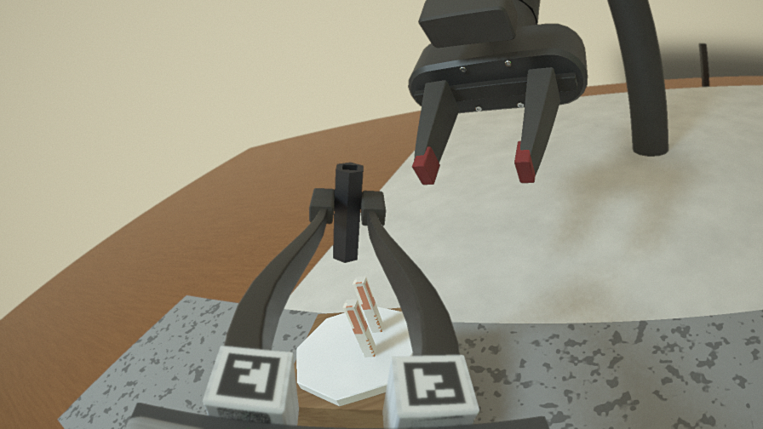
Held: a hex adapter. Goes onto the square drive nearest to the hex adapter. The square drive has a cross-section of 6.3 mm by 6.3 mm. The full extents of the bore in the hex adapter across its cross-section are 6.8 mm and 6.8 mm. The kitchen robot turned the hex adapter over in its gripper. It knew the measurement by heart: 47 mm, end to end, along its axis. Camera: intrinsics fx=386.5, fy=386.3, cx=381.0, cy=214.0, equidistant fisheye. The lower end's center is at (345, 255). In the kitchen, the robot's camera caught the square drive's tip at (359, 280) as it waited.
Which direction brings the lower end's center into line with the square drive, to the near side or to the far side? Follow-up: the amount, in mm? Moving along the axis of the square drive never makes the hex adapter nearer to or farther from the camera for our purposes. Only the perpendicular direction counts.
4 mm to the far side
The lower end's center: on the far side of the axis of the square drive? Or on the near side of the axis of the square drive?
Near side
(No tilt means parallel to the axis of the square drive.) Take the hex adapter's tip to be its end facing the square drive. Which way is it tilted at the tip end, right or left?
left
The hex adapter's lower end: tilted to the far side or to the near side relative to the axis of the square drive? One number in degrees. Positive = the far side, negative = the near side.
+8
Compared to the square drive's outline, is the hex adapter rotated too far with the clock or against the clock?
against
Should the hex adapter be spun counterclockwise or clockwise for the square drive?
Clockwise
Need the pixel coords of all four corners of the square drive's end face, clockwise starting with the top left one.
(355, 277), (366, 276), (363, 283), (352, 284)
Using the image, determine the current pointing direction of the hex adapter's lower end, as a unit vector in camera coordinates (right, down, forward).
[-0.08, 0.89, 0.45]
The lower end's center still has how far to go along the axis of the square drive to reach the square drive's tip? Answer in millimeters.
19 mm
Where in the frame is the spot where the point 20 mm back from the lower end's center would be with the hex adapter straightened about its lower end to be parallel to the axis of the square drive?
(332, 221)
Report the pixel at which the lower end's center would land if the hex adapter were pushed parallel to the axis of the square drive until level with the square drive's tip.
(356, 285)
